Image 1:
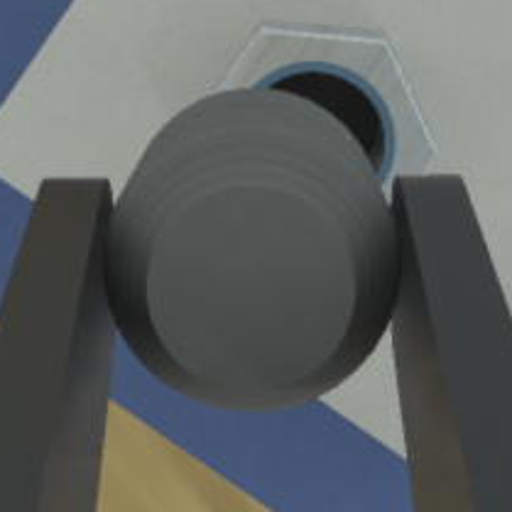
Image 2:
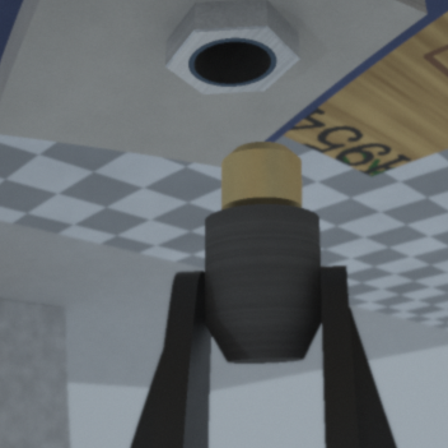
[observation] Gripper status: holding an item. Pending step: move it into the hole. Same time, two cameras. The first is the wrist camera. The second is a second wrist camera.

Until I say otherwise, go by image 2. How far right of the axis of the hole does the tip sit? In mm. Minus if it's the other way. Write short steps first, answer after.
Tip at [261, 151], hole at [232, 63]
Gap along the axis ≈ 21.0 mm
Pushed straight in, it lands at [258, 62]
Its miss has a component of 25.6 px right
Scale that way ≈ 4.86 px/mm
Offset = 25.6 / 4.86 = 5.3 mm
So: 5.3

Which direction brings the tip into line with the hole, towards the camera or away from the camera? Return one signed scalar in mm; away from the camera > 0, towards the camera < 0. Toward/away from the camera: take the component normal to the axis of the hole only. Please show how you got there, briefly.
Image 2: tip at [261, 151], hole at [232, 63]
Image 1: tip at [255, 184], hole at [312, 142]
Let g be the gap along the axis, d the offset away from image 2's camera, and s the offset to the right in image 2
s ≈ 5.3 mm
In image 2 it looks 17.5 mm out along the axis: 0.83 g + 0.56 d - 0.01 s = 17.5
In image 1 it looks 4.5 mm out along the axis: 0.23 g - 0.97 d - 0.03 s = 4.5
Solving: g = 21.0 mm, d = 0.2 mm
So: -0.2

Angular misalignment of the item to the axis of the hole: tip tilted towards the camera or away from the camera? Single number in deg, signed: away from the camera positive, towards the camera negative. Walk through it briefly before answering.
If it were straight, the item would be seen about 63° from end-on
It's seen about 69° from end-on
Its rear end leans 69 - 63 = 6° away from the camera, so its tip points towards the camera
So: -6

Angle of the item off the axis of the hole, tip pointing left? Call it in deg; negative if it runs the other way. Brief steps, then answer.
Tip at [261, 151]
30 mm back along its center line: [263, 304]
If it were straight, that would be at [270, 301]
The difference has a component of 6.6 px left
At about 5.44 px/mm, that's 6.6 / 5.44 = 1.2 mm
Its rear end leans asin(1.2 / 30) = 2° that way, so its tip points right
So: -2
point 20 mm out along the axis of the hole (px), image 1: [309, 190]
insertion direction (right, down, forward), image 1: [0.07, -0.14, 0.99]
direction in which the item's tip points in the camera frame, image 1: [0.02, -0.05, 1.00]
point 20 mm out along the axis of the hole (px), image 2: [234, 148]
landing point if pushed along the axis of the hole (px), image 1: [265, 135]

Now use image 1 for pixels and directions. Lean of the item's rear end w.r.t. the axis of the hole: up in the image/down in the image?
up

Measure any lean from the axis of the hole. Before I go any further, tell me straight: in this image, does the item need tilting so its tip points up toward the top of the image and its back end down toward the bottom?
Yes
